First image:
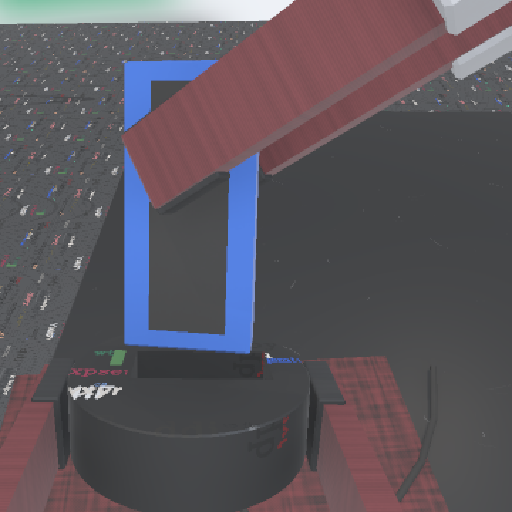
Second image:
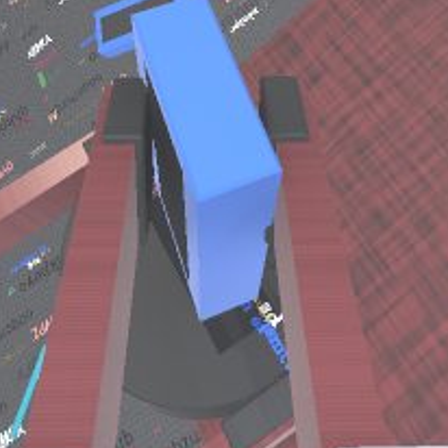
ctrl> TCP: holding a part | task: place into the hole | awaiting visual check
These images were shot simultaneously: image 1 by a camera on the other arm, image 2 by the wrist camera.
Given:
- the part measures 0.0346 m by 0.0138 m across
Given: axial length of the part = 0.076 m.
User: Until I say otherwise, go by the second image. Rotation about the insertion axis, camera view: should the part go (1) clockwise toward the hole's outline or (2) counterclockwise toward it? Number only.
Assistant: 2
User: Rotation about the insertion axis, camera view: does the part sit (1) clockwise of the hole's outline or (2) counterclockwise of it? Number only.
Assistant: 1
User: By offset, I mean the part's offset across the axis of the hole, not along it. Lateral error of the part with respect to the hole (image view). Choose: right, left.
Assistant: Left
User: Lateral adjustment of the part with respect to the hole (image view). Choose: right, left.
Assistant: Right
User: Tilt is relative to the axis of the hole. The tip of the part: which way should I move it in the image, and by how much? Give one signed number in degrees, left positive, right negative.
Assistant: -4°
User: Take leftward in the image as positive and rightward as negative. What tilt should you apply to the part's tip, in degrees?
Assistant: -4°
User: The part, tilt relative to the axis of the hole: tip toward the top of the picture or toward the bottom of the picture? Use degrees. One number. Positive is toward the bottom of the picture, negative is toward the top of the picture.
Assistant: 2
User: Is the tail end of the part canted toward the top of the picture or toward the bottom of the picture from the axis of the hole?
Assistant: Up
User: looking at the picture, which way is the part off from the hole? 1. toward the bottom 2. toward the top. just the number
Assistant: 2
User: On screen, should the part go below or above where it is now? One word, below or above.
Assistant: below
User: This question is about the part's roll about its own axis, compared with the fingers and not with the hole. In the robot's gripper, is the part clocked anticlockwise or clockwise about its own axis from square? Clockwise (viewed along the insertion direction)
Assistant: Anticlockwise
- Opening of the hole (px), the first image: (201, 364)
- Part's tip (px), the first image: (190, 342)
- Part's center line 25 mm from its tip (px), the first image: (192, 255)
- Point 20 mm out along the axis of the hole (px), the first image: (202, 297)
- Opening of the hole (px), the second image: (210, 254)
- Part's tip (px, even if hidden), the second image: (203, 234)
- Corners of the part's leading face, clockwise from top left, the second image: (156, 178), (203, 161), (253, 296), (201, 318)
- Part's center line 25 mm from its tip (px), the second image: (202, 197)
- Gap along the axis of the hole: 6.7 mm
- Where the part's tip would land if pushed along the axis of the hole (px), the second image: (204, 242)
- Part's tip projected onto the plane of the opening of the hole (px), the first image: (190, 364)
